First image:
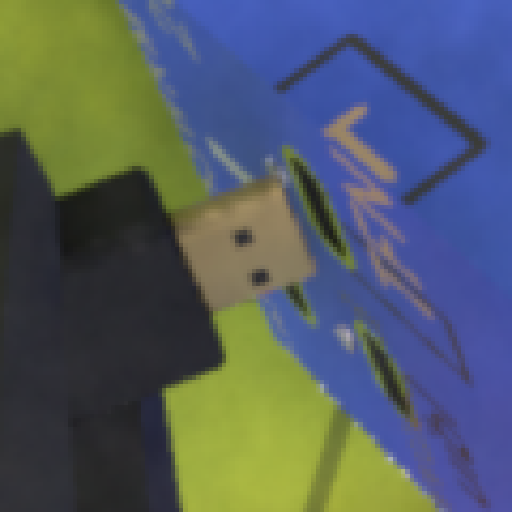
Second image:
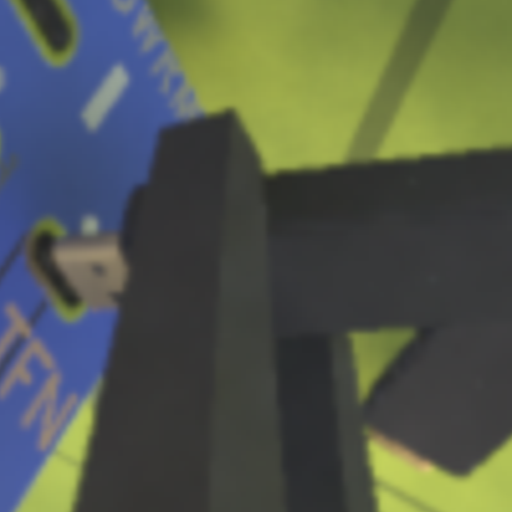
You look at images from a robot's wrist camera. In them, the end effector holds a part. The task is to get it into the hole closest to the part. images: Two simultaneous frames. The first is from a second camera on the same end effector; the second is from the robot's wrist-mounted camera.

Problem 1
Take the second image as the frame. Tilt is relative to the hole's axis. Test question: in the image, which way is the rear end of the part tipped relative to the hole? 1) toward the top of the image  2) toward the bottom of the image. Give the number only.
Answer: 1
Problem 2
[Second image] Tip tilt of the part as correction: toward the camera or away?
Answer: As correction, the tip should be tilted 11° away from the camera.
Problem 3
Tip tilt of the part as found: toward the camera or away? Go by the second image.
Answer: As found, the tip is tilted 11° toward the camera.
